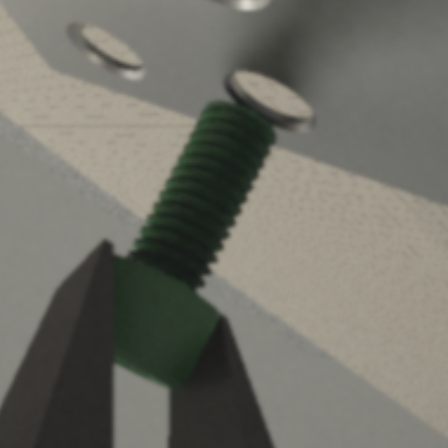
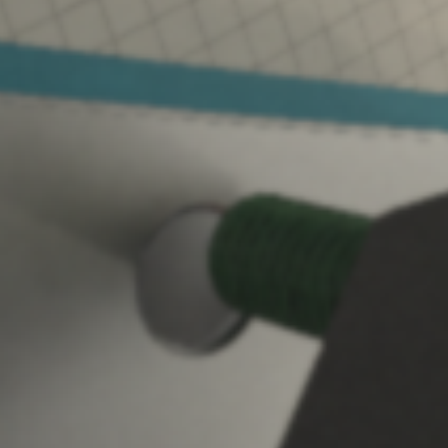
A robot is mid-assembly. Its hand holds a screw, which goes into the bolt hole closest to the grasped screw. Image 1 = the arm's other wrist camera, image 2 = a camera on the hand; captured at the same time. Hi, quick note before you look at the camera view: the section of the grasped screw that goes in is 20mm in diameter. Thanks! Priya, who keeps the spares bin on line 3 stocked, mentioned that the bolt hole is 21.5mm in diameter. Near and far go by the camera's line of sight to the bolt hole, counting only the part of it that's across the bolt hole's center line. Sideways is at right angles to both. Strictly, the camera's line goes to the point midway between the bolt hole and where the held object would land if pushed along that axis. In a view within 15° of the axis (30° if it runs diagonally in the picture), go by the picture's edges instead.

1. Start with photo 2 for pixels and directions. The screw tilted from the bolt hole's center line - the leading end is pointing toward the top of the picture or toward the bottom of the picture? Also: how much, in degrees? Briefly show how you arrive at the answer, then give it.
Leading end at [257, 253]
20 mm back along its center line: [338, 277]
If it were straight, that would be at [342, 277]
The difference has a component of 1.3 px toward the bottom of the picture
At about 6.96 px/mm, that's 1.3 / 6.96 = 0.2 mm
Its back end leans asin(0.2 / 20) = 1° that way, so its leading end points toward the top of the picture
Answer: Up, 1°
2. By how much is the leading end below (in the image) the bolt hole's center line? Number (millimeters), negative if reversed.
-6.5
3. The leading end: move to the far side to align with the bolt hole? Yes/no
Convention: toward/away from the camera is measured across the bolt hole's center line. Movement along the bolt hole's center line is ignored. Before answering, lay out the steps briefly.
Photo 2: leading end at [257, 253], bolt hole at [202, 281]
Photo 1: leading end at [241, 121], bolt hole at [269, 103]
Let g be the gap along the axis, d the offset away from photo 2's camera, and s the offset downward in photo 2
s ≈ -6.5 mm
In photo 2 it looks 6.7 mm out along the axis: 0.6 g + 0.8 d + 0.02 s = 6.7
In photo 1 it looks 7.1 mm out along the axis: 0.92 g + 0.08 d - 0.39 s = 7.1
Solving: g = 4.5 mm, d = 5.2 mm
Answer: No
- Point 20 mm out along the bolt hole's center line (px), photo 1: [230, 174]
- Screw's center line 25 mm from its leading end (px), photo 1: [196, 211]
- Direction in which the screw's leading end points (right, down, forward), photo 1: [0.46, -0.83, 0.33]
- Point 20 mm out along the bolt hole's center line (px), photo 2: [283, 306]
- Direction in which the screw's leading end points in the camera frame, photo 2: [-0.69, -0.01, 0.72]
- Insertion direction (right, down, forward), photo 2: [-0.72, -0.02, 0.69]
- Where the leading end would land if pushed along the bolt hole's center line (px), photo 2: [240, 248]
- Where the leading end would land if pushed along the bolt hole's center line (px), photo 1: [250, 106]
